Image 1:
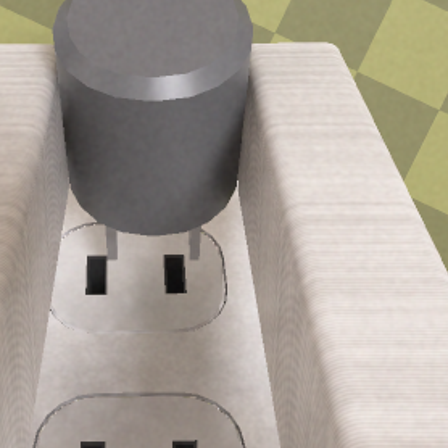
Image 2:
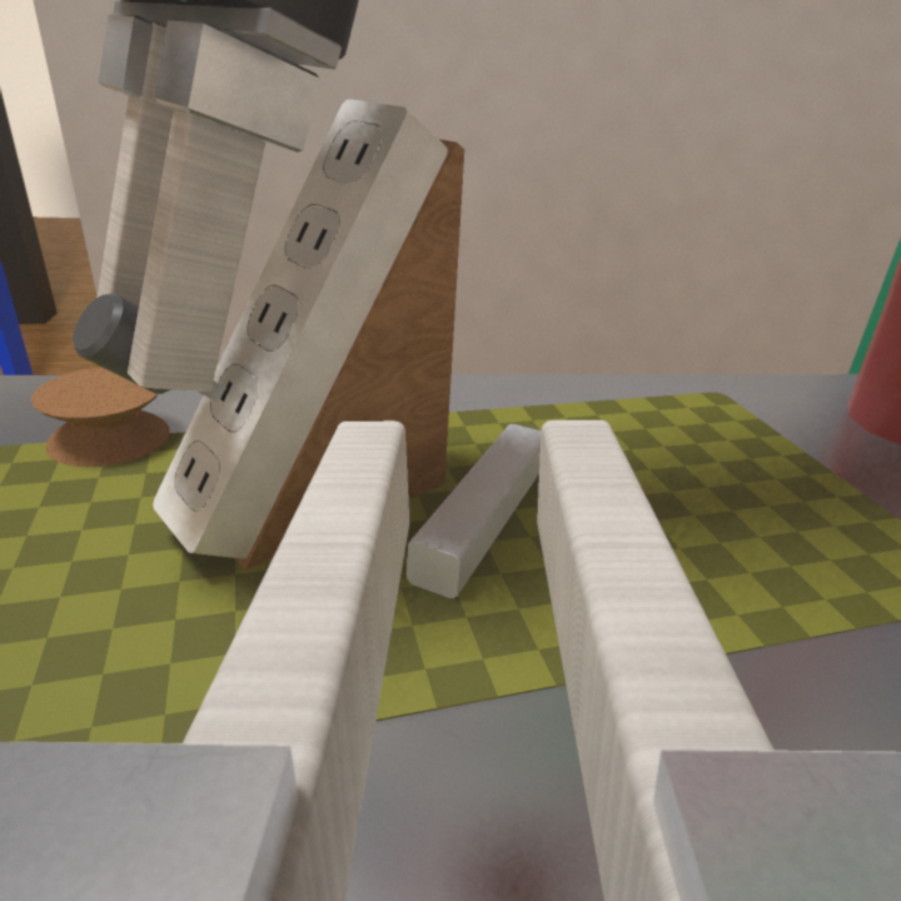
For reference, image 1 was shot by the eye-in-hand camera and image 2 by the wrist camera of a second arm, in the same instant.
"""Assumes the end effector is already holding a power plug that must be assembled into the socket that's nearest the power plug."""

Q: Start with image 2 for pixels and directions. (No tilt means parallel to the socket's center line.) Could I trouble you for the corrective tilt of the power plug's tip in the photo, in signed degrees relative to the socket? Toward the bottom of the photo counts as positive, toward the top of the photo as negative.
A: -8.8°

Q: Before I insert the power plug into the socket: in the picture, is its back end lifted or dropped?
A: Lifted

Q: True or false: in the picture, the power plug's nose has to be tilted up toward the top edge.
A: True

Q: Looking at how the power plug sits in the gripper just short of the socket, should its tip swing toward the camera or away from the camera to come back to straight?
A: Its tip should swing 2.4° toward the camera.

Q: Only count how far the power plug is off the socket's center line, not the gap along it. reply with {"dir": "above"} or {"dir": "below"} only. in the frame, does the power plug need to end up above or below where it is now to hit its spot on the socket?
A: {"dir": "below"}

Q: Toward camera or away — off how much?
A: 3 mm away from the camera.
